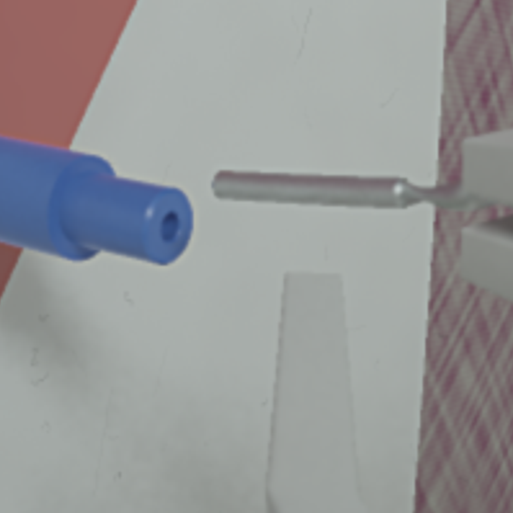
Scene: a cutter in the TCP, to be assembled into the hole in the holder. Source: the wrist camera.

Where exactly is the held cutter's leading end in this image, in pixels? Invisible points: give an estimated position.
[218, 184]

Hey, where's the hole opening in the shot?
[171, 227]

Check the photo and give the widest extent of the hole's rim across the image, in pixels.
30 px

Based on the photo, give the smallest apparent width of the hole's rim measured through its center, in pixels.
18 px

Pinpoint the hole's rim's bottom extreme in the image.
[168, 241]

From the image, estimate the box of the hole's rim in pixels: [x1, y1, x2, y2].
[161, 212, 180, 241]

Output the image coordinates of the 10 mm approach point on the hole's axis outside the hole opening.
[243, 242]

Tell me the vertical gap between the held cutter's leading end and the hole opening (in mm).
12.3 mm

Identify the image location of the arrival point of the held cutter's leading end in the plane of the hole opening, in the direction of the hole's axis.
[126, 167]

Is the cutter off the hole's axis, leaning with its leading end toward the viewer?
no

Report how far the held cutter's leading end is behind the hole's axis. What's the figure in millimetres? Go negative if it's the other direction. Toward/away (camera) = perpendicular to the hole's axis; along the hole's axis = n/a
-9.9

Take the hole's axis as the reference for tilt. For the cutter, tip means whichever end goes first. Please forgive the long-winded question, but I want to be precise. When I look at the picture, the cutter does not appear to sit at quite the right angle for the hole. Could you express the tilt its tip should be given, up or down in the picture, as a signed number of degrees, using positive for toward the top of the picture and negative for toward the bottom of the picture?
+5°

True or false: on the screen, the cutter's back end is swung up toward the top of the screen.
True

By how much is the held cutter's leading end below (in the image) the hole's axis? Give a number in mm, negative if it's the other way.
-5.5

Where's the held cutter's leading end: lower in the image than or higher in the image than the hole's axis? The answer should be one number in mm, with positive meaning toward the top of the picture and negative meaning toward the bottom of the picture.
5.5
